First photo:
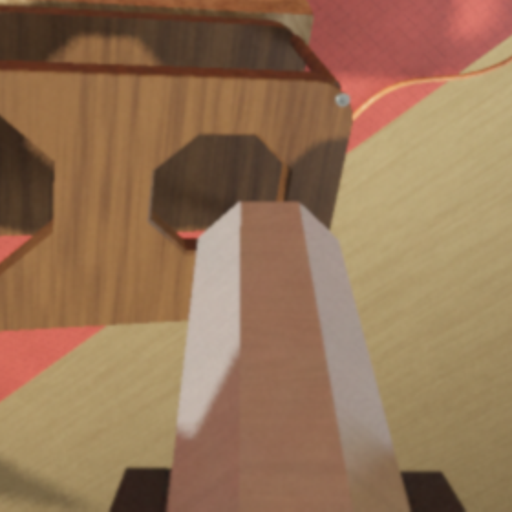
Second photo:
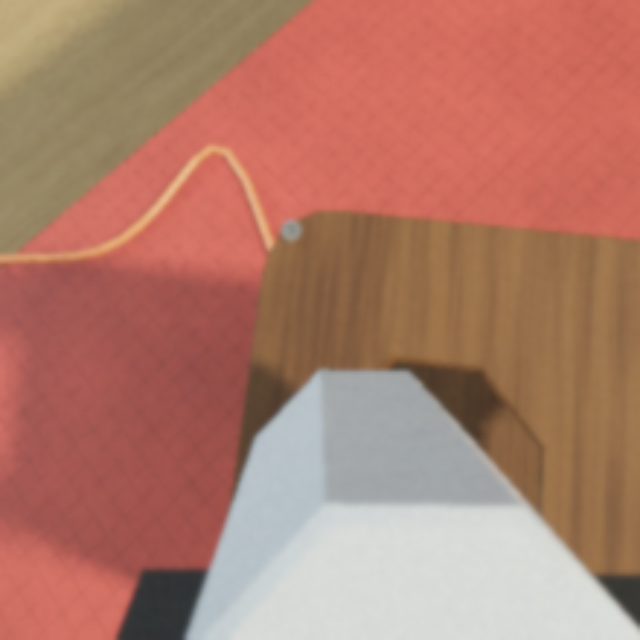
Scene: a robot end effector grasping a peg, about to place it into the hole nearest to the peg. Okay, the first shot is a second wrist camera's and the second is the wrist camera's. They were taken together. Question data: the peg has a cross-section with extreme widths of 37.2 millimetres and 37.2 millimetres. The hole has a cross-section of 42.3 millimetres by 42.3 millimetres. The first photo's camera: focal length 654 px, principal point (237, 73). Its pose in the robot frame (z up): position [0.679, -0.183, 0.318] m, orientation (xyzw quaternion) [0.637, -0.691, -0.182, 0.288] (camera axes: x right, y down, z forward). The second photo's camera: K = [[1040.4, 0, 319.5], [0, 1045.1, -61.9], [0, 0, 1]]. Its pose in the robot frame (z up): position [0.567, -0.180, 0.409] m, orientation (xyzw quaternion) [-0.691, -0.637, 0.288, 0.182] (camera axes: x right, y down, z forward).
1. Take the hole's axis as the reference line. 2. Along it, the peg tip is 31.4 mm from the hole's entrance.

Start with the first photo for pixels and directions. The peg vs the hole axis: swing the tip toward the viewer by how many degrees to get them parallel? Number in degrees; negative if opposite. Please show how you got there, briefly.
Tip at (267, 261)
50 mm back along its center line: (277, 405)
If it were straight, that would be at (328, 422)
The difference has a component of 27.9 px toward the viewer
At about 3.34 px/mm, that's 27.9 / 3.34 = 8.4 mm
Its back end leans asin(8.4 / 50) = 10° that way, so its tip points away from the viewer
Final answer: 10
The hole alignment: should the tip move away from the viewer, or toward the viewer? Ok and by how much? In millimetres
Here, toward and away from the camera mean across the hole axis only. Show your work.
Tip at (267, 261), hole at (220, 196)
Gap along the axis ≈ 31.4 mm
Pushed straight in, it lands at (243, 196)
Its miss has a component of 7.6 px away from the viewer
Scale that way ≈ 2.63 px/mm
Offset = 7.6 / 2.63 = 2.9 mm
Final answer: 2.9 mm toward
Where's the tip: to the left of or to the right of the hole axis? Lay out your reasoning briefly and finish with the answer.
Tip at (267, 261), hole at (220, 196)
Gap along the axis ≈ 31.4 mm
Pushed straight in, it lands at (243, 196)
Its miss has a component of 21.0 px to the right
Scale that way ≈ 3.21 px/mm
Offset = 21.0 / 3.21 = 6.5 mm
Final answer: Right
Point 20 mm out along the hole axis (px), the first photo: (233, 235)
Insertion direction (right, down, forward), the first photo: [-0.20, -0.39, 0.90]
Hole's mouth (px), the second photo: (426, 482)
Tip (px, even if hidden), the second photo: (364, 488)
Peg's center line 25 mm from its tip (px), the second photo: (371, 523)
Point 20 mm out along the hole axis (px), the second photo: (414, 490)
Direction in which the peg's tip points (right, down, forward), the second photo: [0.00, 0.30, 0.95]
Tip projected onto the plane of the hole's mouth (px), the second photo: (390, 476)
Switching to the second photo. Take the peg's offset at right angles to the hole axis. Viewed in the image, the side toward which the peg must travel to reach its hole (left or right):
Right
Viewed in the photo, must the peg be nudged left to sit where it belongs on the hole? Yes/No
No
